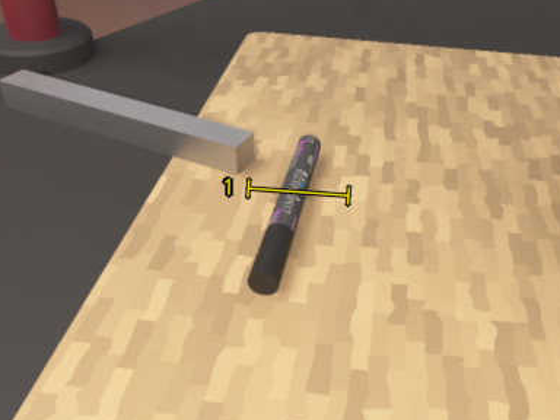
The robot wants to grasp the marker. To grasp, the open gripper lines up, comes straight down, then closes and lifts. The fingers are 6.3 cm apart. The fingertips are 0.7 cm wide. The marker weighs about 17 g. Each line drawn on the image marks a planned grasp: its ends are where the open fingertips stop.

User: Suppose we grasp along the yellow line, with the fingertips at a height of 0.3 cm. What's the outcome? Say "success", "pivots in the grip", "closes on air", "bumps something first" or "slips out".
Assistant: success
